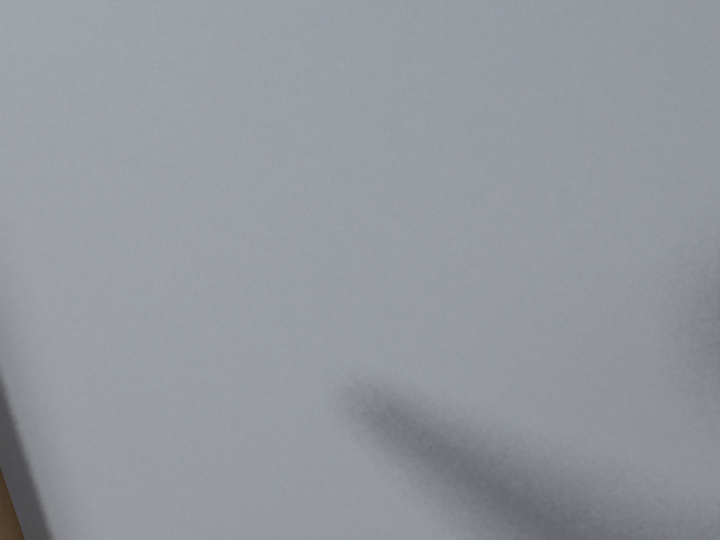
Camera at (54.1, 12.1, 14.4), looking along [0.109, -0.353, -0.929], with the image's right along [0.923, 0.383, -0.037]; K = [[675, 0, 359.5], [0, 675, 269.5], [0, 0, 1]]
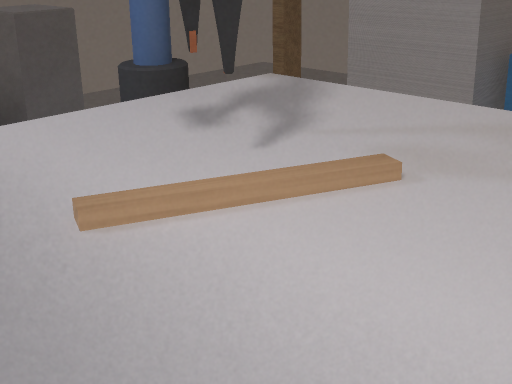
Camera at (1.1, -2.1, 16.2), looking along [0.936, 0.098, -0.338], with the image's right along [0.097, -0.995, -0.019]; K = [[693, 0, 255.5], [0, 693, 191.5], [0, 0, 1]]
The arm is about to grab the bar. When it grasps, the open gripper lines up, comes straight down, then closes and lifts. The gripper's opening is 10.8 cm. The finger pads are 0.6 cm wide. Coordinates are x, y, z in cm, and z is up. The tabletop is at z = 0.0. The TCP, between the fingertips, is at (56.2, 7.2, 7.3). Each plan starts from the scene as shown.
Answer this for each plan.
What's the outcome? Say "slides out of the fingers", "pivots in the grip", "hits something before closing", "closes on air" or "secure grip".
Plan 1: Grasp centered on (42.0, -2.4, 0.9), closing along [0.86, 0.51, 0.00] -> hits something before closing
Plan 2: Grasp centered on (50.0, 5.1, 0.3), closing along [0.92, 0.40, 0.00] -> hits something before closing
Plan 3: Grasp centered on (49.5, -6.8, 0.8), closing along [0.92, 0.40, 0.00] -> secure grip
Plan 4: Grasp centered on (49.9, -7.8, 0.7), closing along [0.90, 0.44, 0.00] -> closes on air
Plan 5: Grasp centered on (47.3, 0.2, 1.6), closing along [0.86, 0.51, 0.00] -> closes on air
